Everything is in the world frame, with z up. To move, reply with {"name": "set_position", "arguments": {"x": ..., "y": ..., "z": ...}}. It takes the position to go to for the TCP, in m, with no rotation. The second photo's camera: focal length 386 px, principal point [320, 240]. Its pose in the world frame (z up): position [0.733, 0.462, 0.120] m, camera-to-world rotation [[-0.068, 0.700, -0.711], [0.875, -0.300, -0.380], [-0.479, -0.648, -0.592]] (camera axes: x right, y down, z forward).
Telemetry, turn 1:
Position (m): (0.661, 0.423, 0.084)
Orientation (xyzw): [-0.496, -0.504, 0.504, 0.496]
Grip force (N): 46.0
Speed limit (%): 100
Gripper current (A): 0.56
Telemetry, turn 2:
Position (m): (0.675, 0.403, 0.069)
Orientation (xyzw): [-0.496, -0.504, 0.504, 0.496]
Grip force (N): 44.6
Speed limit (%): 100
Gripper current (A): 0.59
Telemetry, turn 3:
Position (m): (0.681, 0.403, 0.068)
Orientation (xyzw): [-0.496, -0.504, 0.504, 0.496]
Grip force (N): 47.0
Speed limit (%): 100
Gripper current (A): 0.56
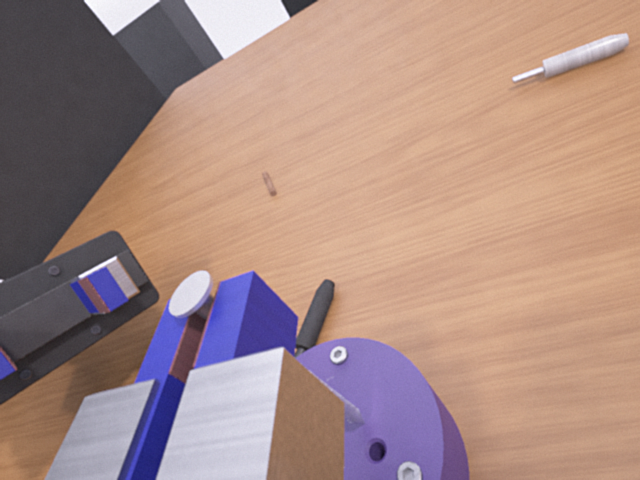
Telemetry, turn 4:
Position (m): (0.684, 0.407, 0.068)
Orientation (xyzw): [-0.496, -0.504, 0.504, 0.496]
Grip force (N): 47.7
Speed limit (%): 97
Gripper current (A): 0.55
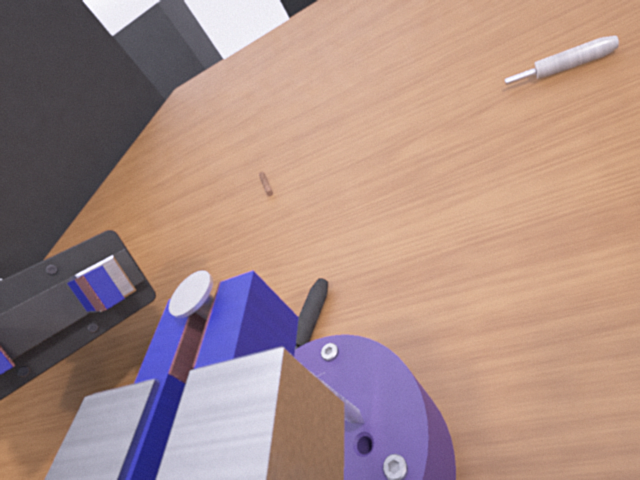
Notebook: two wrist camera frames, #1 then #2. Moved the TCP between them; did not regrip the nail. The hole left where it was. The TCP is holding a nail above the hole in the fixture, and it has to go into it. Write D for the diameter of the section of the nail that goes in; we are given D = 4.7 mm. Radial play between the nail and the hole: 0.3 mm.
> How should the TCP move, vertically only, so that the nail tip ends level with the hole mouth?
{"name": "set_position", "arguments": {"x": 0.684, "y": 0.407, "z": 0.068}}
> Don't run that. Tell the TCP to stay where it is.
{"name": "set_position", "arguments": {"x": 0.684, "y": 0.407, "z": 0.068}}
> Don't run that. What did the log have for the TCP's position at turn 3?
(0.681, 0.403, 0.068)
